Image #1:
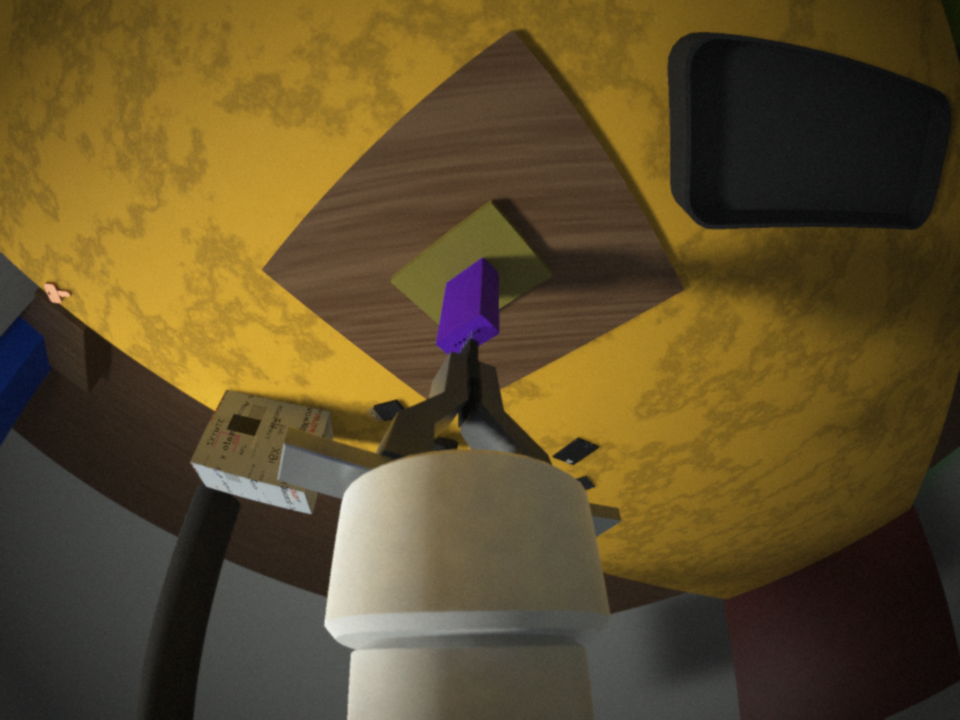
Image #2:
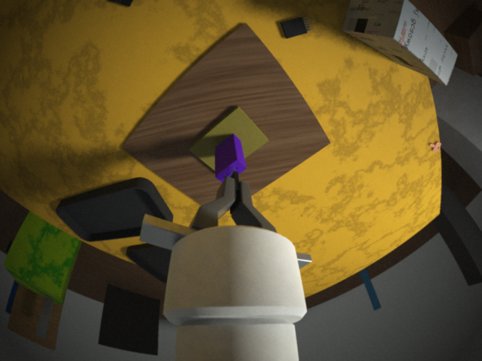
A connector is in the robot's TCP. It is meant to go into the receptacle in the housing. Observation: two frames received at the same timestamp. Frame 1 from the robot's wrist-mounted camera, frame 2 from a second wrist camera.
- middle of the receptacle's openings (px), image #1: (467, 338)
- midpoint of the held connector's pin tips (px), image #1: (465, 341)
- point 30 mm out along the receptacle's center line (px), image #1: (462, 392)
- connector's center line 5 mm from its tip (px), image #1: (465, 349)
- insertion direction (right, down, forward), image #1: [0.03, -0.69, 0.72]
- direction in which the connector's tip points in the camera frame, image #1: [0.00, -0.69, 0.72]
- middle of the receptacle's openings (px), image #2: (230, 172)
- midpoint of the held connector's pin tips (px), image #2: (231, 173)
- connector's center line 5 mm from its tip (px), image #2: (231, 177)
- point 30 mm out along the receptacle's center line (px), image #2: (233, 198)
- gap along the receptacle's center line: 1 mm
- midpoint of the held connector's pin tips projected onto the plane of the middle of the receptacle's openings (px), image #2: (231, 172)
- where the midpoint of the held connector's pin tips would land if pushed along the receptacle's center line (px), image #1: (465, 339)

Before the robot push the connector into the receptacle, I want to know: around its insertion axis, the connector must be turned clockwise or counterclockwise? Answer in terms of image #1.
Clockwise

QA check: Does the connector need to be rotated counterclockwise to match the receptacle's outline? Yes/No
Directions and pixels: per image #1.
No

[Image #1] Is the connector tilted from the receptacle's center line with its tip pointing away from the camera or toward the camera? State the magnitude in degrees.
0°

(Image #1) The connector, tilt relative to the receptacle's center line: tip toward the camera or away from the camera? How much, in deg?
0°

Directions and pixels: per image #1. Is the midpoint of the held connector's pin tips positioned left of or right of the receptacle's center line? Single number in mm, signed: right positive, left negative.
-1
